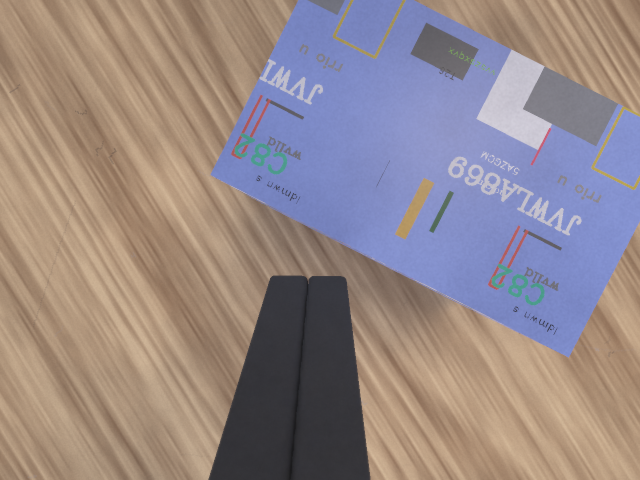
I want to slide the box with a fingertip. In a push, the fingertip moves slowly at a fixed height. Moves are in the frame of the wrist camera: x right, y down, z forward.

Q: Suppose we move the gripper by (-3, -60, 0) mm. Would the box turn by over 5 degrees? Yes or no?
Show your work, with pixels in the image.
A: The push goes from (308, 293) to (297, 85).
In the image, it goes mostly up.
The center of mass is at (408, 180). Projected to the push's height, it's at (438, 160).
The push's line passes left of the center of mass.
Pushing up, left of the center of mass, turns it clockwise.
Answer: Yes

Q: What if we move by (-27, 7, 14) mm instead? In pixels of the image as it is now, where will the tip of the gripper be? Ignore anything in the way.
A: (227, 307)

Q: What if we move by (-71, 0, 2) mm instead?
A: (67, 292)

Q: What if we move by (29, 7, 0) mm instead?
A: (407, 316)

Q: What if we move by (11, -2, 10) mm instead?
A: (343, 280)

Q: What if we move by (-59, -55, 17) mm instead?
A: (135, 121)

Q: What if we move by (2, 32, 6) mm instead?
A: (316, 395)

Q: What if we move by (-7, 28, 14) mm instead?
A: (289, 370)

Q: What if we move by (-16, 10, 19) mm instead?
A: (265, 313)
